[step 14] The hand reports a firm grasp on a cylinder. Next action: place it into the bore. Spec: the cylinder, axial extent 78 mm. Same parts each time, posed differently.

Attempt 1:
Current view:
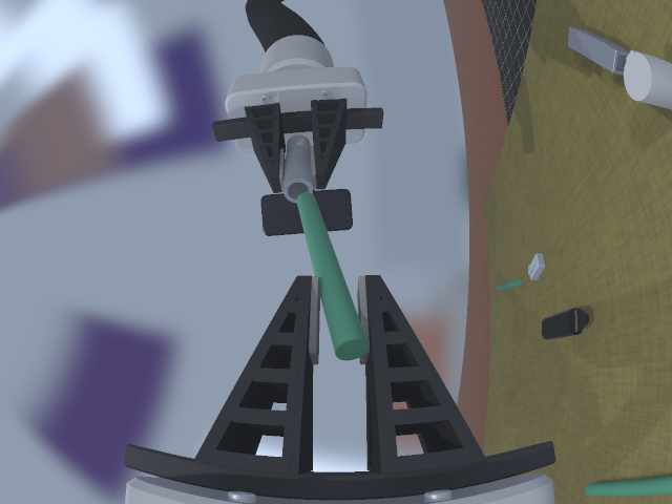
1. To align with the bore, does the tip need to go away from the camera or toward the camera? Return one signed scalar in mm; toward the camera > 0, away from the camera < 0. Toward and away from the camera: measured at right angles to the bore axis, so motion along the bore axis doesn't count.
-1

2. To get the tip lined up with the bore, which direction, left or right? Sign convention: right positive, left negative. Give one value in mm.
-3

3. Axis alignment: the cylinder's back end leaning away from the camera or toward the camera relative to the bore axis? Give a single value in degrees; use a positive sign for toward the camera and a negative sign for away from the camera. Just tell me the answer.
9.9
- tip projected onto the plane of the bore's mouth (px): (305, 188)

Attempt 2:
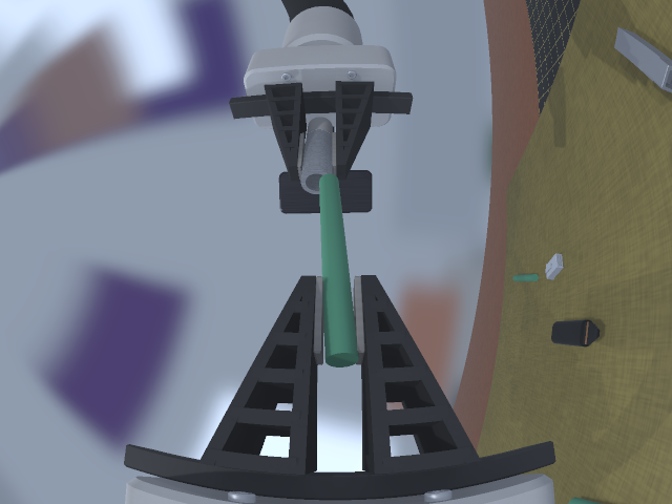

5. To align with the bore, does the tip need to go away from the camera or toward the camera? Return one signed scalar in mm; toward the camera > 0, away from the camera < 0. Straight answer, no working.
-3

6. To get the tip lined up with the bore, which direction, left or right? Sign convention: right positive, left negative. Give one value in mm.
-5

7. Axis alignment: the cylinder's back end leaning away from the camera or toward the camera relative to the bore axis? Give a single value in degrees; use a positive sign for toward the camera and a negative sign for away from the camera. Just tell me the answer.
7.8
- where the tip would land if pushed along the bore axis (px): (329, 177)

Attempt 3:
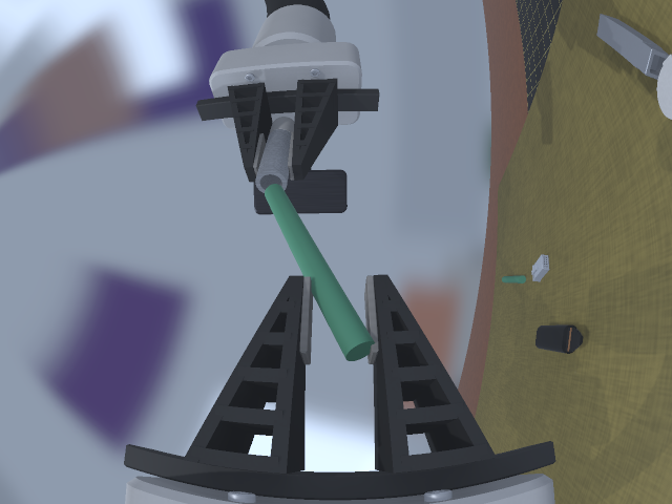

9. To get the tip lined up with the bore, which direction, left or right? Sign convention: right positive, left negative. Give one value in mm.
-2

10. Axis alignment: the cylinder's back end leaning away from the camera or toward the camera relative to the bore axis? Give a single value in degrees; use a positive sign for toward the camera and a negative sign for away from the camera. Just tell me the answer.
16.3
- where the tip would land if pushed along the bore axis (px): (275, 184)

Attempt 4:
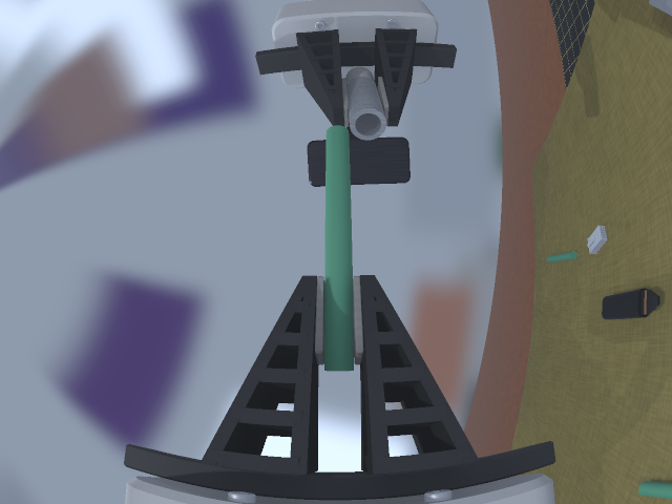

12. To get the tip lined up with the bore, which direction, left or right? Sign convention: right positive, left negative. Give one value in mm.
11

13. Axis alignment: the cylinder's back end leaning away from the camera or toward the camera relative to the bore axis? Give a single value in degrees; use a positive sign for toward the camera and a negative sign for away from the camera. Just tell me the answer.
-19.3
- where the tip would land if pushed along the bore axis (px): (337, 127)

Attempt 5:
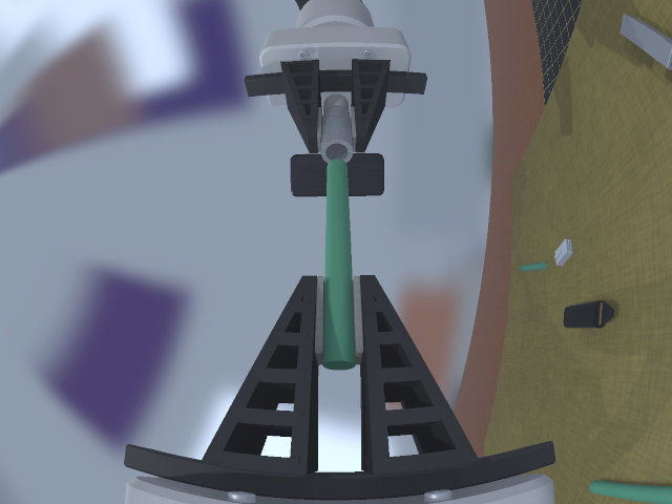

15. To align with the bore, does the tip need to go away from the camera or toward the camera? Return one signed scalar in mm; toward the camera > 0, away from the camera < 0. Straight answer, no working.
0

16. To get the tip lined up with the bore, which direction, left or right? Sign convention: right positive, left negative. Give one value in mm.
0

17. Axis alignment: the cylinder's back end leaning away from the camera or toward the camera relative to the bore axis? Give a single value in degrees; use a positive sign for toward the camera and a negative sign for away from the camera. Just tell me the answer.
0.0
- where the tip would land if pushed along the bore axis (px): (337, 152)

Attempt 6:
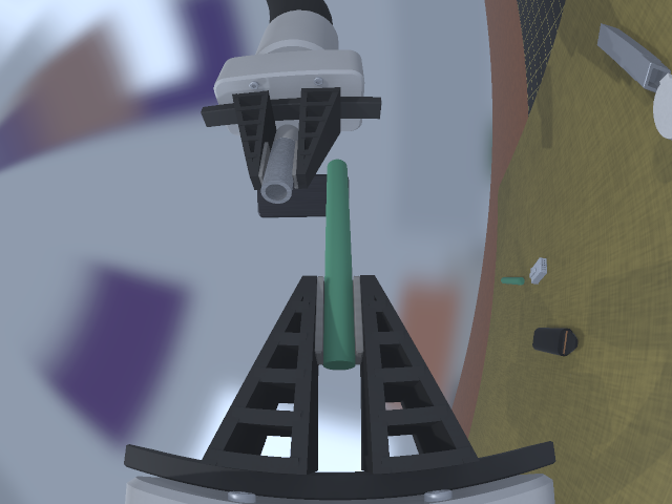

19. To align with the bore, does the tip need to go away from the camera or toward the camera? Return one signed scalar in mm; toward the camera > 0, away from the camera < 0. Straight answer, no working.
-17

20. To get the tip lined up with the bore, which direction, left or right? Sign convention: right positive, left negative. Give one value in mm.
-24

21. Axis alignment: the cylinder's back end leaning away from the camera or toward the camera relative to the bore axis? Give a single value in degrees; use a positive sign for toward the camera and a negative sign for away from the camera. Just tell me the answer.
0.6
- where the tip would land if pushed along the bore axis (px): (337, 166)

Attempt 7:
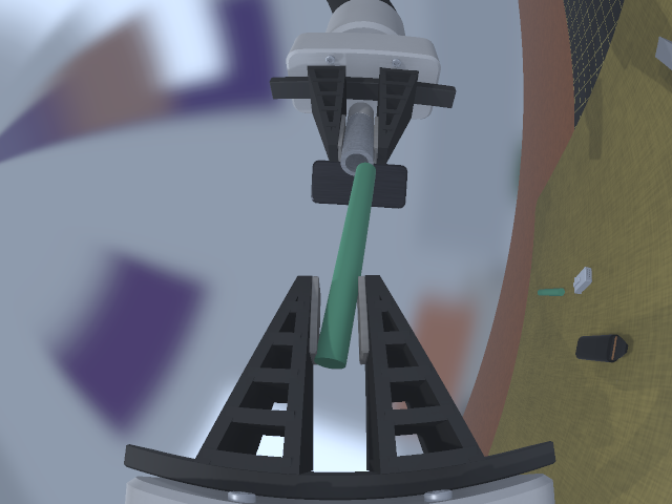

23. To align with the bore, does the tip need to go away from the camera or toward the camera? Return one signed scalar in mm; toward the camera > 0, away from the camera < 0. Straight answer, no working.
0

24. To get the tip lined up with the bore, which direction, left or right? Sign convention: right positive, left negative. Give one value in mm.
-4

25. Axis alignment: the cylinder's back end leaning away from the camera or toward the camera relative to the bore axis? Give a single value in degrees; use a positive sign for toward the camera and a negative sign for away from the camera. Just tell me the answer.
0.0
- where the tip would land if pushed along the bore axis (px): (366, 163)

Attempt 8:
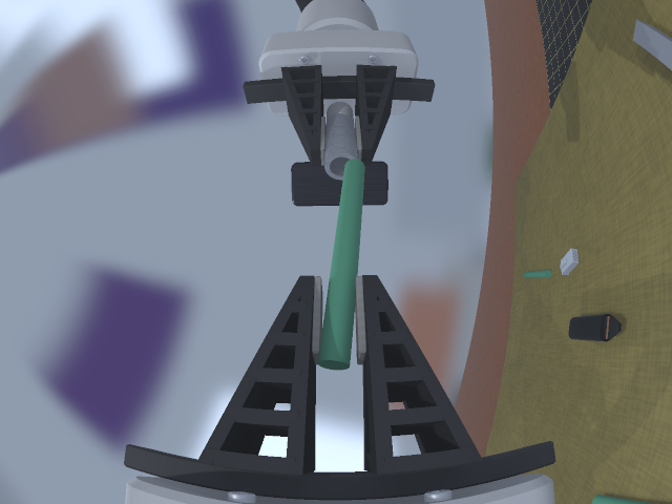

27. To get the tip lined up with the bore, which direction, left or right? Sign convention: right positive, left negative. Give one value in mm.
-5
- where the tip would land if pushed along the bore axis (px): (354, 166)
